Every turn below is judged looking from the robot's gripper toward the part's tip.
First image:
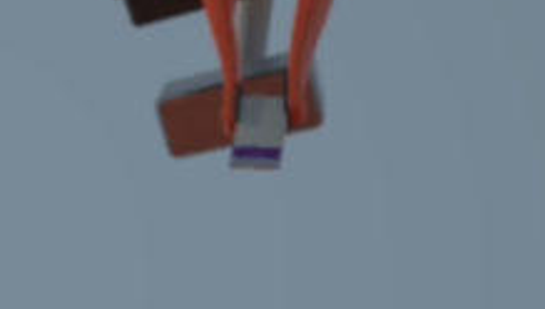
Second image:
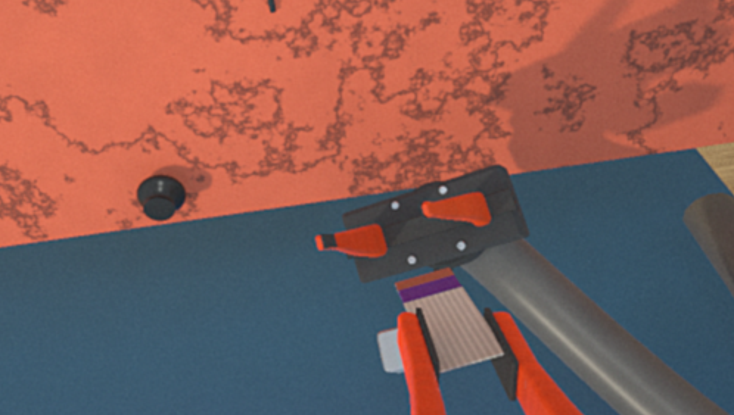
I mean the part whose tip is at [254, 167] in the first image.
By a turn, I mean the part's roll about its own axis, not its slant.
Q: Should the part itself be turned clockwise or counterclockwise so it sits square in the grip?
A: Clockwise
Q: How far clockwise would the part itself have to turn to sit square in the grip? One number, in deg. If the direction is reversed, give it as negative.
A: +15
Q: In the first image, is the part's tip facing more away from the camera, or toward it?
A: Toward
